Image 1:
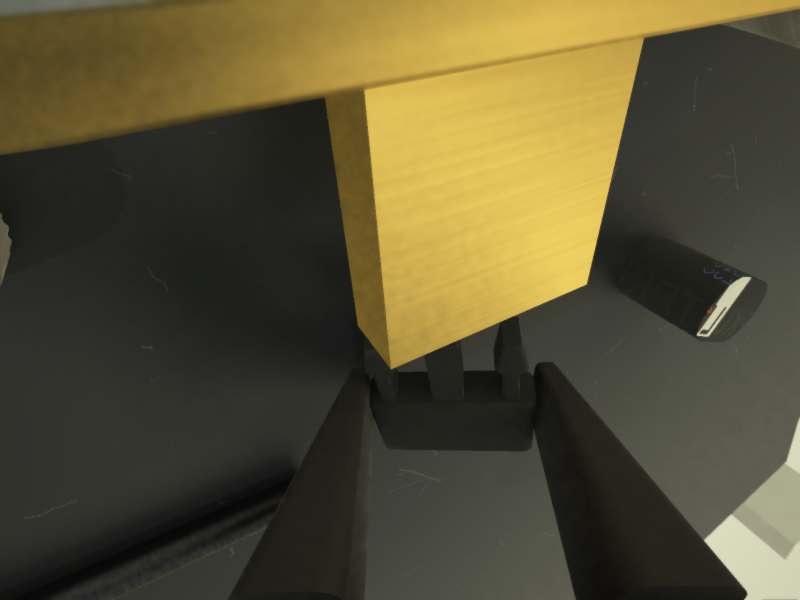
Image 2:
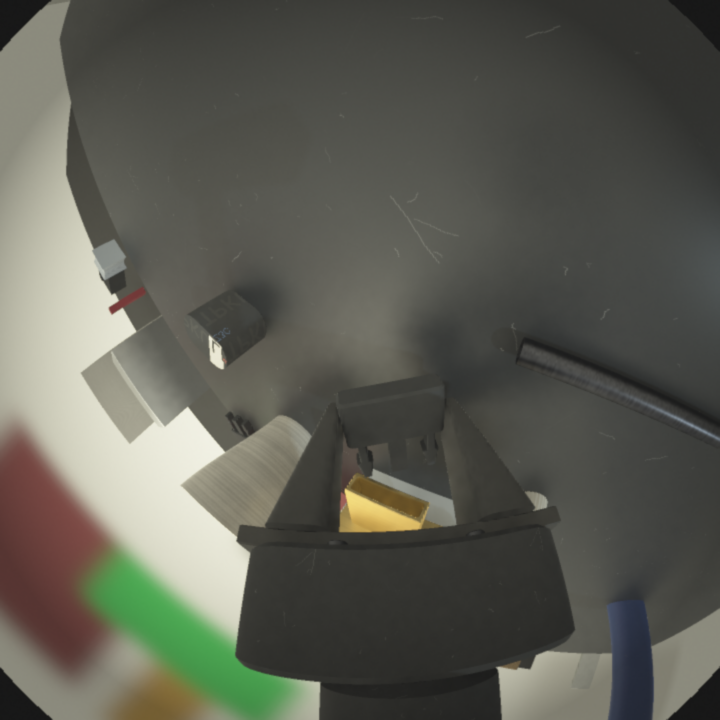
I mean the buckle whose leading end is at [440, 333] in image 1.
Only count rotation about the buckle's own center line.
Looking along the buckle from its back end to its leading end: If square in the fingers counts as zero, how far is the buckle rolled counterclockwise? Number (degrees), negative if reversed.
+6
